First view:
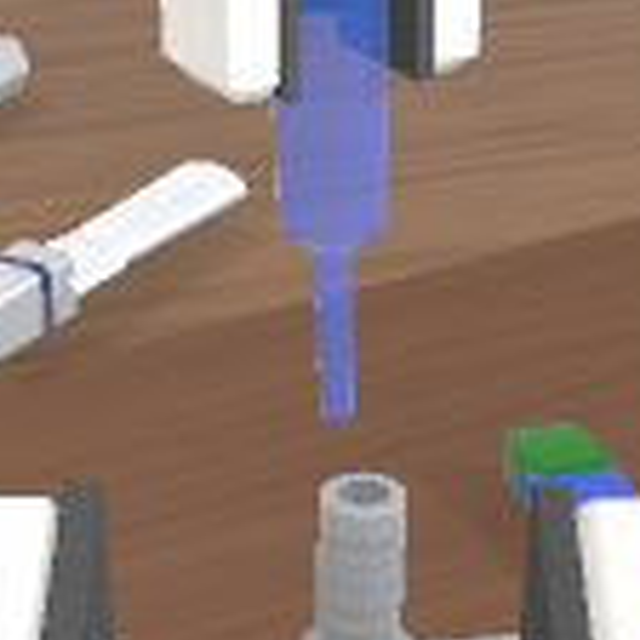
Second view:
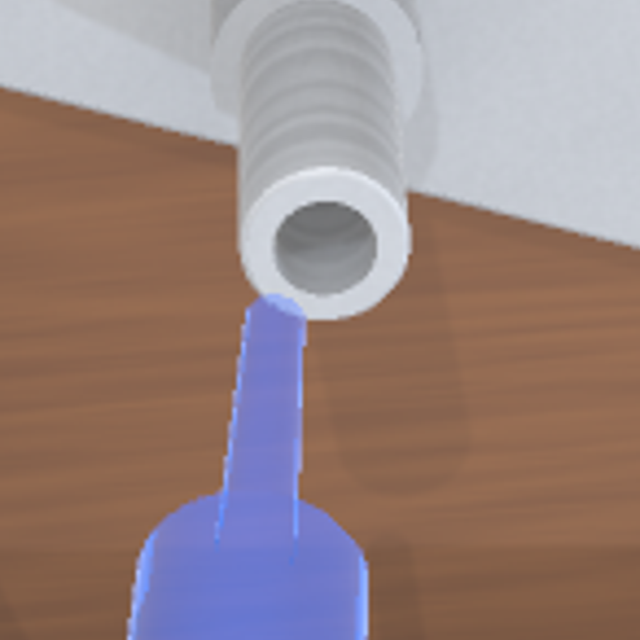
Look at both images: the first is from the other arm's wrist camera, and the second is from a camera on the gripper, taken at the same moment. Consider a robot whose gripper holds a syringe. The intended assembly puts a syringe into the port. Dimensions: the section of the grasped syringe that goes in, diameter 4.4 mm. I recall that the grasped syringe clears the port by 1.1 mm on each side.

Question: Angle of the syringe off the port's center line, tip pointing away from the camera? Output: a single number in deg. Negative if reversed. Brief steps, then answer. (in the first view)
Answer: If it were straight, the syringe would be seen about 63° from end-on
It's seen about 60° from end-on
Its back end leans 63 - 60 = 3° toward the camera, so its tip points away from the camera
Final answer: 3
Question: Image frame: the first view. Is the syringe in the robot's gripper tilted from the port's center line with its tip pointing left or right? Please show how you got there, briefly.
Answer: Tip at (335,413)
30 mm back along its center line: (330,176)
If it were straight, that would be at (341,171)
The difference has a component of 10.9 px left
At about 8.96 px/mm, that's 10.9 / 8.96 = 1.2 mm
Its back end leans asin(1.2 / 30) = 2° that way, so its tip points right
Final answer: right
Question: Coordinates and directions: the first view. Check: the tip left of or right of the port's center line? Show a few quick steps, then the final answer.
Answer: Tip at (335,413), port at (363,492)
Gap along the axis ≈ 10.7 mm
Pushed straight in, it lands at (333,492)
Its miss has a component of 29.8 px left
Scale that way ≈ 8.13 px/mm
Offset = 29.8 / 8.13 = 3.7 mm
Final answer: left
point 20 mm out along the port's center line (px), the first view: (368,341)
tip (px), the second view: (274,320)
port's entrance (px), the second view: (325,248)
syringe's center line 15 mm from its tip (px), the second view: (262,473)
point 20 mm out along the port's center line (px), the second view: (334,433)
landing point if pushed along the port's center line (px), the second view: (272,226)
